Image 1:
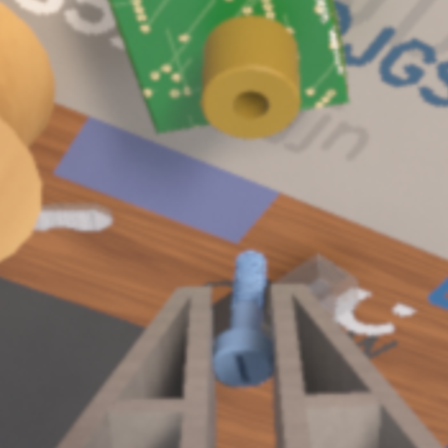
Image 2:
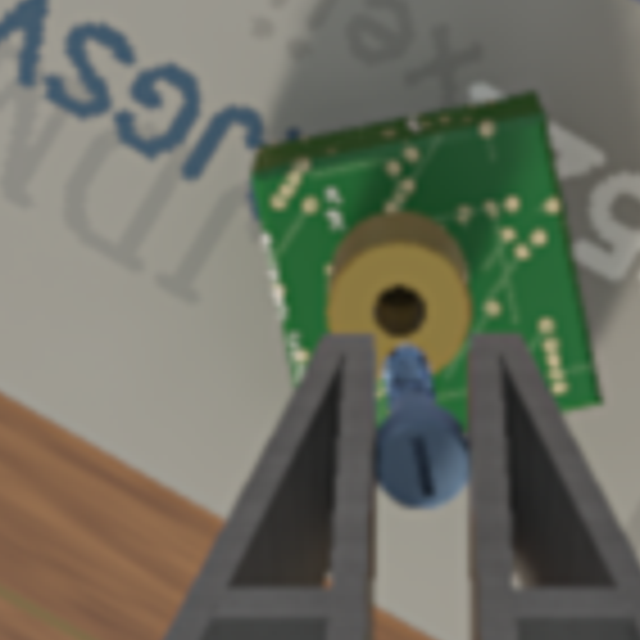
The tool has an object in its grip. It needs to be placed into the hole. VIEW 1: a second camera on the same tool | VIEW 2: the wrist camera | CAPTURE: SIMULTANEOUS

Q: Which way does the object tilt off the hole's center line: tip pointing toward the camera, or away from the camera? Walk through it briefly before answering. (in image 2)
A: If it were straight, the object would be seen about 18° from end-on
It's seen about 24° from end-on
Its tail end leans 24 - 18 = 6° away from the camera, so its tip points toward the camera
So: toward
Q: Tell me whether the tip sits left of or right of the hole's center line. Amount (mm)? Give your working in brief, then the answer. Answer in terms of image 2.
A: Tip at (405, 365), hole at (399, 311)
Gap along the axis ≈ 27.2 mm
Pushed straight in, it lands at (401, 280)
Its miss has a component of 3.0 px right
Scale that way ≈ 10.0 px/mm
Offset = 3.0 / 10.0 = 0.3 mm
So: right, 0.3 mm
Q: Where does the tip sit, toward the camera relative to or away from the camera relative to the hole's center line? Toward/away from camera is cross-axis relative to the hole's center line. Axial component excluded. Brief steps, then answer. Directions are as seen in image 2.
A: Image 2: tip at (405, 365), hole at (399, 311)
Image 1: tip at (250, 261), hole at (250, 105)
Let g be the gap along the axis, d the offset away from image 2's camera, and s the offset to the right in image 2
s ≈ 0.3 mm
In image 2 it looks 4.6 mm out along the axis: 0.28 g + 0.96 d = 4.6
In image 1 it looks 20.5 mm out along the axis: 0.67 g - 0.74 d + 0.04 s = 20.5
Solving: g = 27.1 mm, d = -3.1 mm
So: toward
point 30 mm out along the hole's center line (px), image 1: (251, 262)
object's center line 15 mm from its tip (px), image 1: (244, 345)
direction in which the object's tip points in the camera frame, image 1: [0.07, -0.65, 0.76]
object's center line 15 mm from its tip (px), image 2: (419, 444)
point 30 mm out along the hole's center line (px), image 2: (404, 412)
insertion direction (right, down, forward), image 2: [-0.03, -0.03, 1.00]
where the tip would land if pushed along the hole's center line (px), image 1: (250, 121)
